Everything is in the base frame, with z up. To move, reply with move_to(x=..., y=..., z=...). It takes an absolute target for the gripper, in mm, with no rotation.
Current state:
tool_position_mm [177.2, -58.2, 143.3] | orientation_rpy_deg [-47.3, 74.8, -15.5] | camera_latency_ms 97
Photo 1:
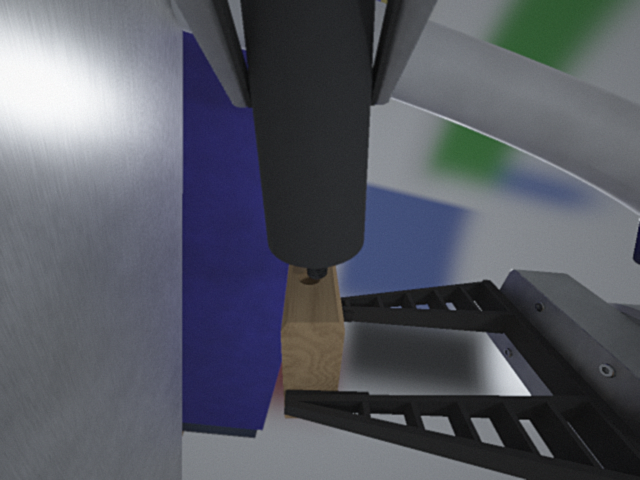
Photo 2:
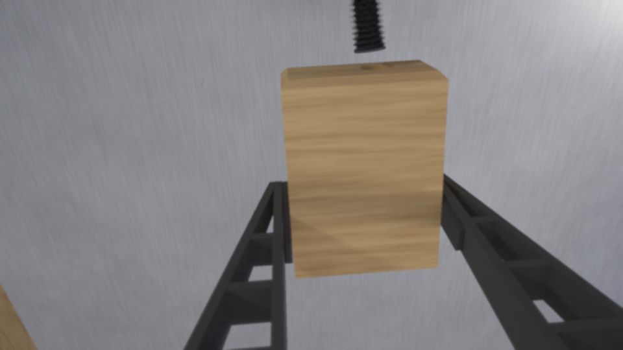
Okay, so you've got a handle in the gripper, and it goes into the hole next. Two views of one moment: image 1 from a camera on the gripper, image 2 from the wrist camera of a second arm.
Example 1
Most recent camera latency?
97 ms
